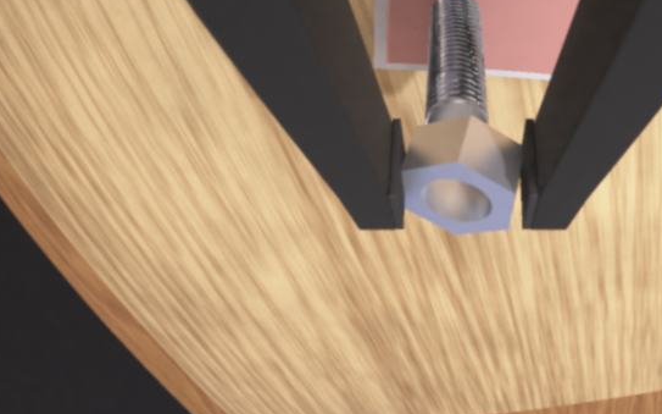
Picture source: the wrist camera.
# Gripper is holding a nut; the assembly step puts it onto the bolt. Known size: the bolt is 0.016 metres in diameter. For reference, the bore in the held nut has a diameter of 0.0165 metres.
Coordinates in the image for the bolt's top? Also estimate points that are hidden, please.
(456, 127)
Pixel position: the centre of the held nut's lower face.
(469, 155)
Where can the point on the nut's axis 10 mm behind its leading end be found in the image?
(459, 188)
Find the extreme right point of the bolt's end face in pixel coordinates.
(486, 126)
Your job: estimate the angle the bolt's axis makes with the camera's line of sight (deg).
37°
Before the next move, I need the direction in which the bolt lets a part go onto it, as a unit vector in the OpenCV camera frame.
[-0.01, -0.71, 0.71]
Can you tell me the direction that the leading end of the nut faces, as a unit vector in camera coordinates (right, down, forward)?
[0.22, -0.82, 0.53]
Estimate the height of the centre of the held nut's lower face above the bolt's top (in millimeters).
5.9 mm
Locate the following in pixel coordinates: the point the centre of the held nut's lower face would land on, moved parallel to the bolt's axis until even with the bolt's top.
(468, 140)
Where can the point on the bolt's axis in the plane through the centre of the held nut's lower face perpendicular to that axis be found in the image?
(457, 142)
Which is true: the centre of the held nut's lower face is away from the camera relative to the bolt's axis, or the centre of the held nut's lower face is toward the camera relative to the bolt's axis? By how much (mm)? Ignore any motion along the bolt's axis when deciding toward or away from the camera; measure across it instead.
Away, 4.1 mm
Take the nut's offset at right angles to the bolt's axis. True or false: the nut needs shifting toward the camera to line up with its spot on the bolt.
True
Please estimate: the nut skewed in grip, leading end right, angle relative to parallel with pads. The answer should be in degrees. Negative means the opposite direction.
+13
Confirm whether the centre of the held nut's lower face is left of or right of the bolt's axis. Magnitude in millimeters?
Right, 2.8 mm
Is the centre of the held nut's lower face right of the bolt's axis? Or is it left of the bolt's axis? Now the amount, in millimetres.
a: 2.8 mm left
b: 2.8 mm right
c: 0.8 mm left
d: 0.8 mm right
b
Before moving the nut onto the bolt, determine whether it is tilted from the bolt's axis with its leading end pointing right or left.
Right
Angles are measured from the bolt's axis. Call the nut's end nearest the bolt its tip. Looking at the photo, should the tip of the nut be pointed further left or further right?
It should be pointed further left.
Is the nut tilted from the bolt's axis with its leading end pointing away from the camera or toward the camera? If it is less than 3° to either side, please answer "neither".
Toward
